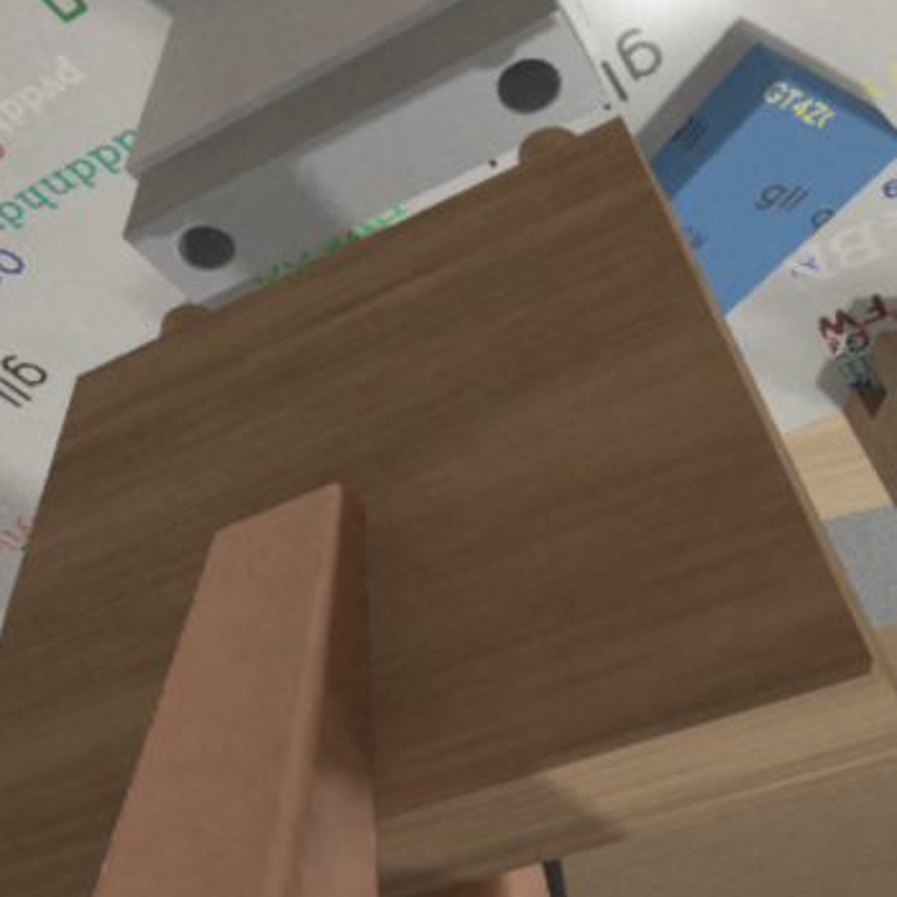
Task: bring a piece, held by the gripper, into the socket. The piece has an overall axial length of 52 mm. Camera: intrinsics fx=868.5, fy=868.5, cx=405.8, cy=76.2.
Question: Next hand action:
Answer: It's lined up and straight, so slide it straight in.
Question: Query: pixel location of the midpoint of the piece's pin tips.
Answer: (360, 239)
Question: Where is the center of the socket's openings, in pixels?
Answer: (358, 172)
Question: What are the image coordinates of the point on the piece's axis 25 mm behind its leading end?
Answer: (366, 448)
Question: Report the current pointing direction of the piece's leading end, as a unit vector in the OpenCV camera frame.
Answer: [-0.06, -0.55, 0.83]
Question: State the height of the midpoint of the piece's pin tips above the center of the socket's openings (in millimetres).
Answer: 11.5 mm
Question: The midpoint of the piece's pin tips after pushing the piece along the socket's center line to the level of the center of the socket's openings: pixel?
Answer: (358, 172)
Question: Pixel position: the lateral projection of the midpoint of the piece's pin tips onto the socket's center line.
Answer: (360, 239)
